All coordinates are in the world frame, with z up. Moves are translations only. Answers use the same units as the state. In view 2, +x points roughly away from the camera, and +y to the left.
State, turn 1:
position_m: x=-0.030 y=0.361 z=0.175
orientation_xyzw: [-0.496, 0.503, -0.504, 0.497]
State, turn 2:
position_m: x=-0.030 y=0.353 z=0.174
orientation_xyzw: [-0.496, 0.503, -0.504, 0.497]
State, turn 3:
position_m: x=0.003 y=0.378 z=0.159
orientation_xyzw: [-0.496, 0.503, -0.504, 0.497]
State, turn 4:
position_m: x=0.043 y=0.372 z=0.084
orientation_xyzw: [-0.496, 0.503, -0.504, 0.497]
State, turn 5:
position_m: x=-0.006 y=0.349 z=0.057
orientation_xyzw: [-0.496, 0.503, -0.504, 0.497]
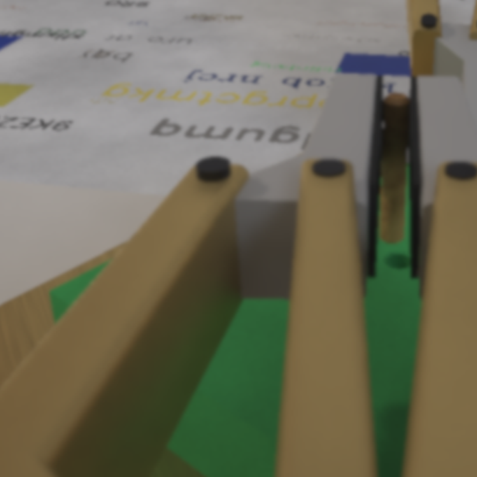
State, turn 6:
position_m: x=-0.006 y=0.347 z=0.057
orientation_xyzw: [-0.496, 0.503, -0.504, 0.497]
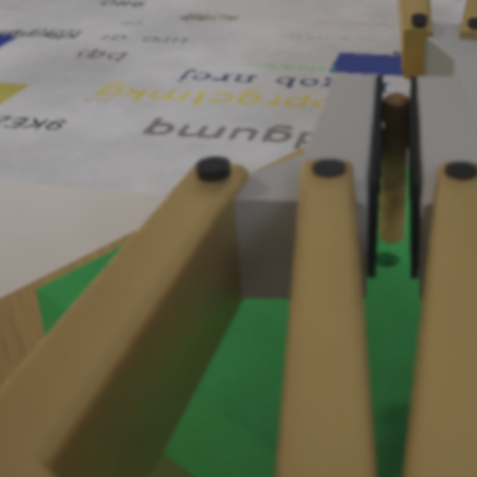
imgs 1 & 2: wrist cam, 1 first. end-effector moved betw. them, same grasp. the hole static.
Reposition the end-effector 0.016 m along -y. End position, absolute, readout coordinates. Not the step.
x=-0.006 y=0.331 z=0.057

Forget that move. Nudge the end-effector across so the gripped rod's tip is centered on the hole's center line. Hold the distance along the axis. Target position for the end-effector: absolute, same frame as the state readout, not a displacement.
x=-0.006 y=0.348 z=0.057

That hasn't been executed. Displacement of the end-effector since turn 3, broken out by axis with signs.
x=-0.009 y=-0.031 z=-0.102

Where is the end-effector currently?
x=-0.006 y=0.347 z=0.057
